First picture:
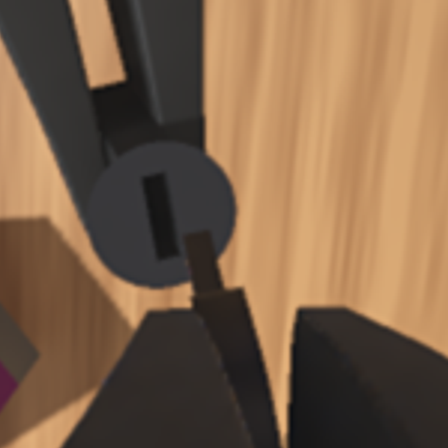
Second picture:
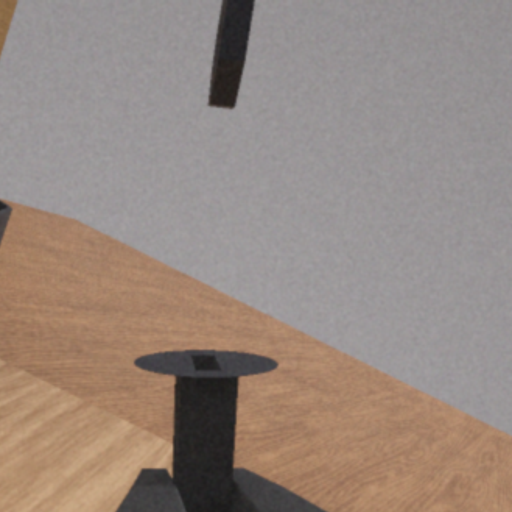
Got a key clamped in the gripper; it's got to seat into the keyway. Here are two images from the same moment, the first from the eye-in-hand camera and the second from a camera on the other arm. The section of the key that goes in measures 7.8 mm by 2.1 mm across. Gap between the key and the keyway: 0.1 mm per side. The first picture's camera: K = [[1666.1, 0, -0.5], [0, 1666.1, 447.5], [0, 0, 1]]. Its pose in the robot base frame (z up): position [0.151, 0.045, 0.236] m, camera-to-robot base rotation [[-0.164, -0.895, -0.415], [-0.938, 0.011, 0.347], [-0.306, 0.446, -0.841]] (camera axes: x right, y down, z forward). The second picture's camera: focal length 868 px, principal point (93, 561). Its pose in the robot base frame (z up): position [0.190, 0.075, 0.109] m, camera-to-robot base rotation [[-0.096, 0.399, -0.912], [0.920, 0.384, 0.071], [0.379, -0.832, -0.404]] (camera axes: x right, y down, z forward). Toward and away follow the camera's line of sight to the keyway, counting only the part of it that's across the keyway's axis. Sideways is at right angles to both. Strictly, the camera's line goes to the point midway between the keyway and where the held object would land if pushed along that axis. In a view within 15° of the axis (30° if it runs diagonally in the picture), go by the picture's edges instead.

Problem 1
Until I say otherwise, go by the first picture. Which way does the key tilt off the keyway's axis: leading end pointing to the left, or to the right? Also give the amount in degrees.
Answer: 6° right

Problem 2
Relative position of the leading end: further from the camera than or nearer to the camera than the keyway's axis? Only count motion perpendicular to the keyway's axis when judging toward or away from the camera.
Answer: Nearer

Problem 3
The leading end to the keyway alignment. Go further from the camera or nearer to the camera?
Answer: Further

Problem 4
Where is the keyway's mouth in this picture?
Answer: (161, 216)

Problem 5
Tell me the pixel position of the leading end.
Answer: (201, 267)

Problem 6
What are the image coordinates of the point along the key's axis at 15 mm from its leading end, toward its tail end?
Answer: (217, 338)

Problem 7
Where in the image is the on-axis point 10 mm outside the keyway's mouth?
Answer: (181, 249)

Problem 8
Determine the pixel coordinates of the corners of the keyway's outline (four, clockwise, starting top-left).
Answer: (140, 177), (166, 170), (182, 255), (157, 261)

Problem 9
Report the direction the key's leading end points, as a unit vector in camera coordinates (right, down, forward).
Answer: [0.03, -0.43, 0.90]

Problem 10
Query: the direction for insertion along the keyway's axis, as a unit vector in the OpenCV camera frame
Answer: [-0.08, -0.41, 0.91]

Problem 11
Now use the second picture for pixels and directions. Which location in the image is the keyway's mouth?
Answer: (205, 362)

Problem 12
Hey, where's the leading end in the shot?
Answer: (221, 106)

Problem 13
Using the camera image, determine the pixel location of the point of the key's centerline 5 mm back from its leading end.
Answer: (231, 38)

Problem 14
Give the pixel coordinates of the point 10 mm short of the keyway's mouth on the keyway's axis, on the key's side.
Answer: (210, 253)

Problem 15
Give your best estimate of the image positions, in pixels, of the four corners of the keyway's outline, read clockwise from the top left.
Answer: (190, 355), (214, 355), (221, 371), (195, 371)

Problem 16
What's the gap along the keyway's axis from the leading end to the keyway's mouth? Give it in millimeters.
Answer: 22 mm

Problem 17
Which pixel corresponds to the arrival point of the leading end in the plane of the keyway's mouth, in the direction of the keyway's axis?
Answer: (209, 367)

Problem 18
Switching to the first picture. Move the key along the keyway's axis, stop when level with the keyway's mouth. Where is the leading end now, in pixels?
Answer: (155, 192)
